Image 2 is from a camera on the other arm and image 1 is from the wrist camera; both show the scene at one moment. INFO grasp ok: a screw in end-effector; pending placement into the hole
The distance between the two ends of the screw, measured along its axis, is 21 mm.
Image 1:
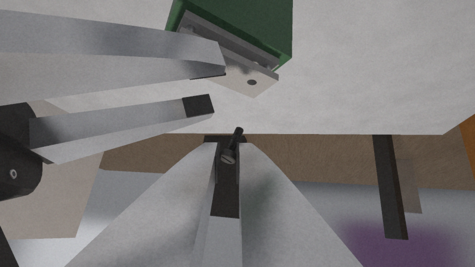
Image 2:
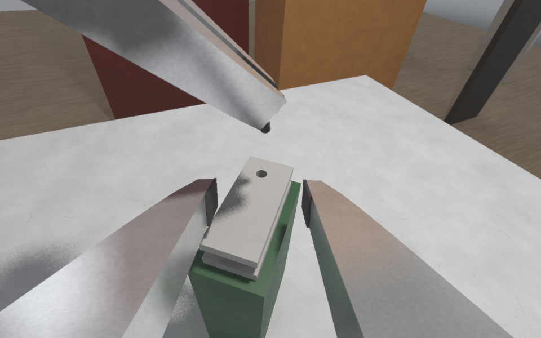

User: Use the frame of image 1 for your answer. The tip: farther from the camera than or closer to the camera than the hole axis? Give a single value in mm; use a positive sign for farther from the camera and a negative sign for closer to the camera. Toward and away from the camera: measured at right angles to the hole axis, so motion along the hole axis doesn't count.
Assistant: 0

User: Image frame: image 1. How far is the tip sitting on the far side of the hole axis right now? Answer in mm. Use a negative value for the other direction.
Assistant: 0

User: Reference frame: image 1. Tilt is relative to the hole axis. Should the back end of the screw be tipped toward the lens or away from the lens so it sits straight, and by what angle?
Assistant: Away from the lens, 12°

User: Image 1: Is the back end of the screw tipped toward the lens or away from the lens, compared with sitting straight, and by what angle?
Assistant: Toward the lens, 12°

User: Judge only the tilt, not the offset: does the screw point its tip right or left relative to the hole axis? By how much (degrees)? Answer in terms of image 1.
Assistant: Right, 14 deg

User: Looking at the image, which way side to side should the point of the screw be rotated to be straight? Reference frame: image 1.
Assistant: Left

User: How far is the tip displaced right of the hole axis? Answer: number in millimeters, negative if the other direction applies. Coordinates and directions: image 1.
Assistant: -4

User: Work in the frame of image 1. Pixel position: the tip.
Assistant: [239, 129]

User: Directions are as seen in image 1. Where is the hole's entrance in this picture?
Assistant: [251, 82]

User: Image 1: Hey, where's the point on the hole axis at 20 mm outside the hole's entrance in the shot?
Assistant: [249, 110]

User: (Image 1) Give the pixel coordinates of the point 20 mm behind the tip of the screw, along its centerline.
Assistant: [227, 158]

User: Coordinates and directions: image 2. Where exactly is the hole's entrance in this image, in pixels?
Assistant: [261, 173]

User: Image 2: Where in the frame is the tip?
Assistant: [265, 129]

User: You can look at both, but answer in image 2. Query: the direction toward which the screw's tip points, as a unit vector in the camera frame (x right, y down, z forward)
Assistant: [0.08, 0.51, 0.86]

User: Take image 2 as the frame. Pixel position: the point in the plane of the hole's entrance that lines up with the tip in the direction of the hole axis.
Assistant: [263, 179]

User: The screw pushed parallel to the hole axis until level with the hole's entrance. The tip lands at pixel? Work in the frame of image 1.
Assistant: [244, 81]

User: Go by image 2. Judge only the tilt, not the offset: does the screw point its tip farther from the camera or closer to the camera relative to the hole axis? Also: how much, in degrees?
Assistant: Unclear from this view: somewhere between 6 deg closer and 30 deg farther. I'd look again from closer, or from another side.

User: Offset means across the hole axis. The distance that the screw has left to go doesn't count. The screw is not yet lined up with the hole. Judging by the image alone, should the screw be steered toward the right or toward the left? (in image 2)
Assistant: Toward the left

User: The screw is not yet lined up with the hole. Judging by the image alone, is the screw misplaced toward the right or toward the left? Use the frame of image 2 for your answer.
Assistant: Toward the right
